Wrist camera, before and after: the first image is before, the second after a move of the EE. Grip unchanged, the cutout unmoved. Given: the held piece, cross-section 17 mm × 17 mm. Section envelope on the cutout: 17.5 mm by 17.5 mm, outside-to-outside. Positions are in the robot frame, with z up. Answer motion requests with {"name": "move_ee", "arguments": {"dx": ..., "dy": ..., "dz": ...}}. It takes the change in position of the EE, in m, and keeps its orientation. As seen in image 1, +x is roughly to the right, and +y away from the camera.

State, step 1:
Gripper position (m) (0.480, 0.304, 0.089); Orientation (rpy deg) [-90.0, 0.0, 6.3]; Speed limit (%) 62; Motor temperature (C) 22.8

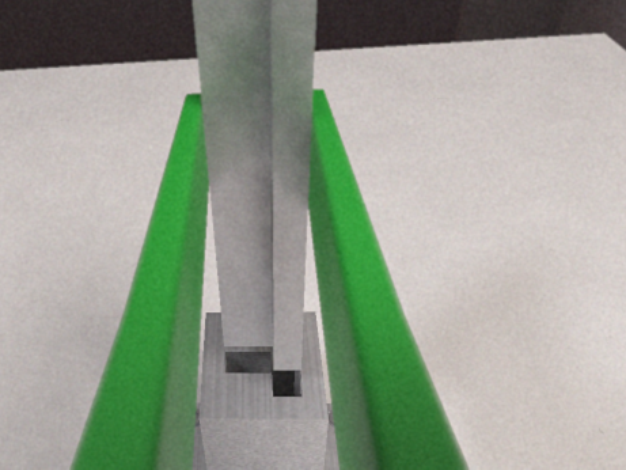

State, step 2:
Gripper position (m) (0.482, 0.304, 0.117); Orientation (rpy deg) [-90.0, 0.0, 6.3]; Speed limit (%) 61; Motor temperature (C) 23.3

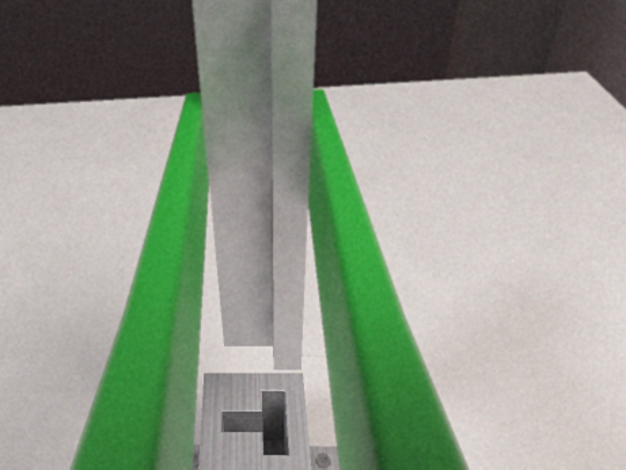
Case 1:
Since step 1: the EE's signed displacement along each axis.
(0.002, 0.000, 0.028)

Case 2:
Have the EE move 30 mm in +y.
{"name": "move_ee", "arguments": {"dx": 0.000, "dy": 0.030, "dz": 0.000}}
